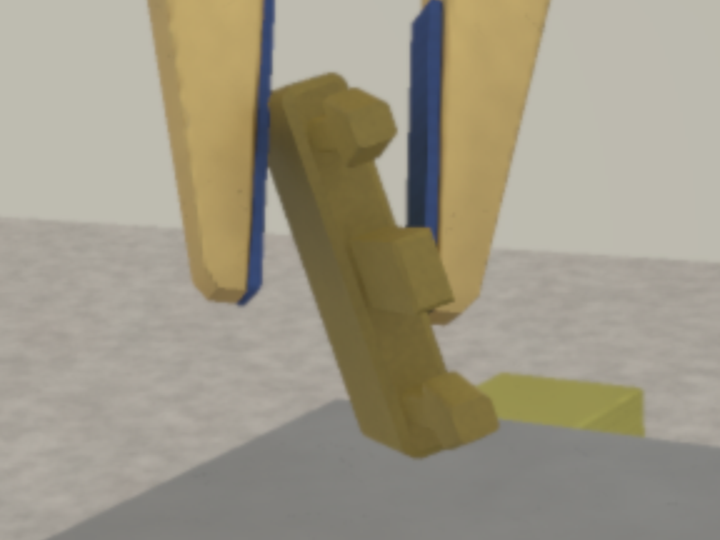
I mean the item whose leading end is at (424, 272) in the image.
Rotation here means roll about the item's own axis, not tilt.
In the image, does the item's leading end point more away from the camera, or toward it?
toward

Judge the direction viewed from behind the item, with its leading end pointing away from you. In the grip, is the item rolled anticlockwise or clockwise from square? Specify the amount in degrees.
clockwise, 26°

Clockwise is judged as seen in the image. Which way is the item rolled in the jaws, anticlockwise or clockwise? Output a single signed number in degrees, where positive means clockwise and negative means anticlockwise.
-26
